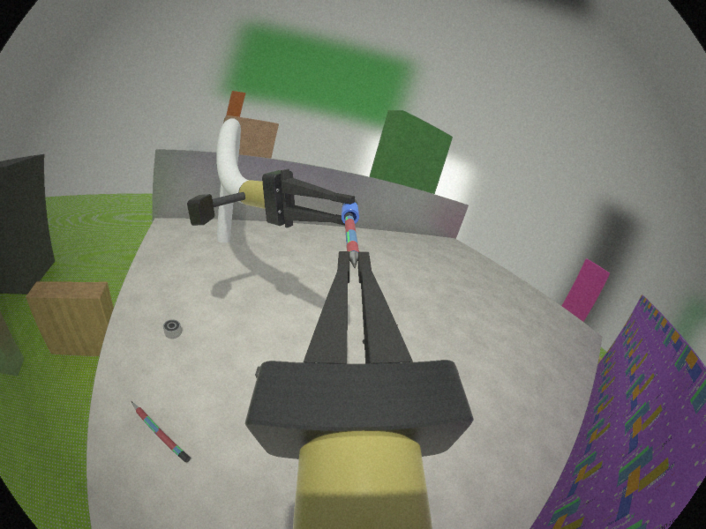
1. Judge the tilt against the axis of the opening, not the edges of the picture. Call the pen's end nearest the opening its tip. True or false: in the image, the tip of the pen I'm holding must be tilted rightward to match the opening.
True
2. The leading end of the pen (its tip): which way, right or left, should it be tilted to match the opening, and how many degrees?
Right, 2.2°
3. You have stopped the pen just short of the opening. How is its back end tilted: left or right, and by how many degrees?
Right, 2.2°
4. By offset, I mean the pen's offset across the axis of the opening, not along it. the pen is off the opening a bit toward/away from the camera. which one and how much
toward, 2.3 mm
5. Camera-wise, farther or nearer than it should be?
Nearer
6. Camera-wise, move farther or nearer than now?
Farther
